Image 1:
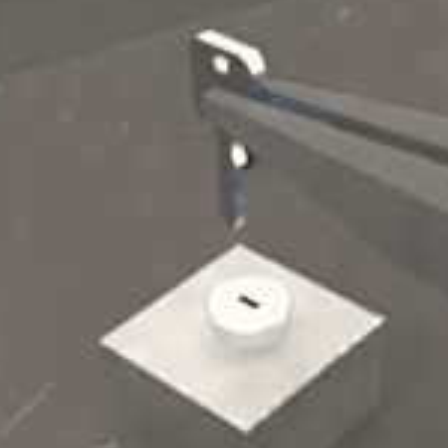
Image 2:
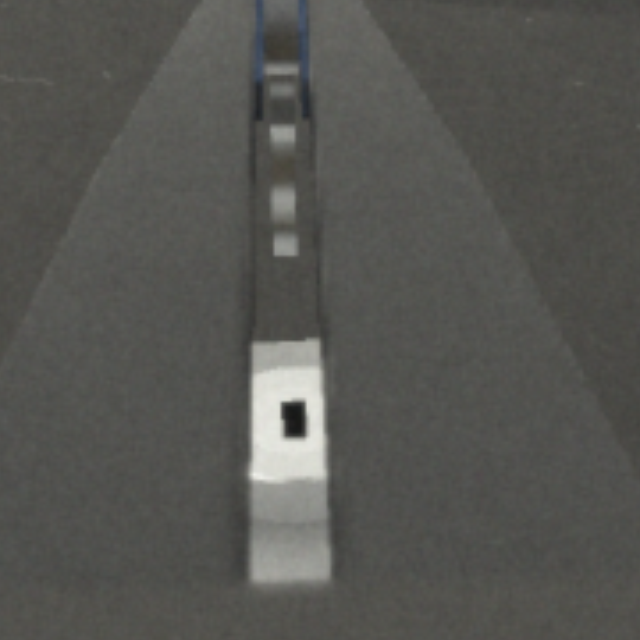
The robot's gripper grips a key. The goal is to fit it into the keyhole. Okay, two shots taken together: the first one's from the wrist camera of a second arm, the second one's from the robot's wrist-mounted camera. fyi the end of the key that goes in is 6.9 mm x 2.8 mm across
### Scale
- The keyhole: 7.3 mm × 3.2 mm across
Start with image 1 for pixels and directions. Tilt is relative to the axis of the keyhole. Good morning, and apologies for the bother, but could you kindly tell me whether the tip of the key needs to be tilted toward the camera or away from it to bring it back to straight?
Away
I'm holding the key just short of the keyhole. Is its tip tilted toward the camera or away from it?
Toward the camera.
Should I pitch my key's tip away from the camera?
Yes.
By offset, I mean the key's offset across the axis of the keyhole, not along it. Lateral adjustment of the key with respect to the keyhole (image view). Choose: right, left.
Right
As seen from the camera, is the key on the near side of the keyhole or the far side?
far
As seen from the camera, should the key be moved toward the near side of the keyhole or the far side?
near
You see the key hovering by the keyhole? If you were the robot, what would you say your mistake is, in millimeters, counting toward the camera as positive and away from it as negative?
-2 mm
